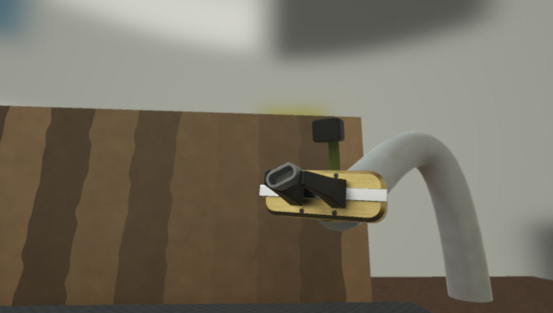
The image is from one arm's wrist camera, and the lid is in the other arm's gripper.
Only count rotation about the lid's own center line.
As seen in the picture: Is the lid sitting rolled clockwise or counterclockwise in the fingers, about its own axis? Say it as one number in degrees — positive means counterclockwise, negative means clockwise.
26
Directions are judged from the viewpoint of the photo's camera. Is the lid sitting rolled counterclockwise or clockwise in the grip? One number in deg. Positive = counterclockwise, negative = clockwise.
26
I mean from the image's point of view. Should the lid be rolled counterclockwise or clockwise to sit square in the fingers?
clockwise
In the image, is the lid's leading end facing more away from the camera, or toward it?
toward
